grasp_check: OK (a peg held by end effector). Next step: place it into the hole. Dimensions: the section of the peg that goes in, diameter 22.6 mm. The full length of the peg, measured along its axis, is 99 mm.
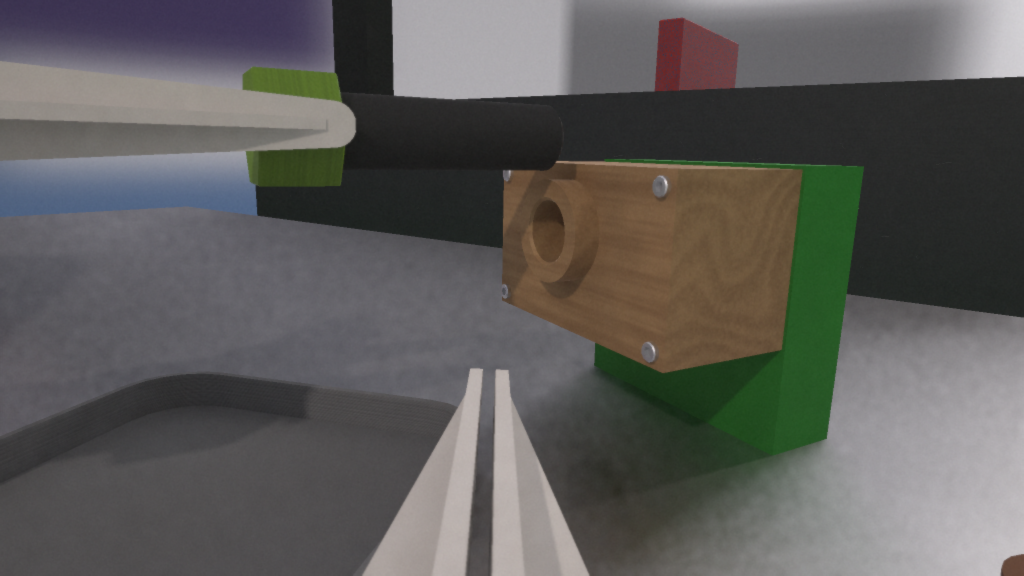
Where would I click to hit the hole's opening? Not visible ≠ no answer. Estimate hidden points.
[545, 231]
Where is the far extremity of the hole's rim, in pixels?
[530, 229]
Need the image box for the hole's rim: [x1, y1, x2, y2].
[530, 200, 563, 262]
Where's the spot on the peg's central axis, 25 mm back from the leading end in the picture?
[486, 136]
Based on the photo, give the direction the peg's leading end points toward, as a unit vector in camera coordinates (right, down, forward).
[0.88, -0.08, 0.48]
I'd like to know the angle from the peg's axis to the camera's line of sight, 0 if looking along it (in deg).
58°
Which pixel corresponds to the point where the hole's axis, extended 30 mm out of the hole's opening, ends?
[472, 235]
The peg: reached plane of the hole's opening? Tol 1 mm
Yes
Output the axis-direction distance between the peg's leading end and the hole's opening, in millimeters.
0.1 mm
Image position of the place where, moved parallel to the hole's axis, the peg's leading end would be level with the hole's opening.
[549, 138]
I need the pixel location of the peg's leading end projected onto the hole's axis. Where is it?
[545, 231]
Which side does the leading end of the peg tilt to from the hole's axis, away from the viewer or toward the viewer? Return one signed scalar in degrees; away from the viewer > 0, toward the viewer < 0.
0
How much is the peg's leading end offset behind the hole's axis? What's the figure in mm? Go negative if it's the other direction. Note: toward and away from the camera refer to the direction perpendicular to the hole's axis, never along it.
-2.6
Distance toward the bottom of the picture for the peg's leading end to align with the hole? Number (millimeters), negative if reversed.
33.2
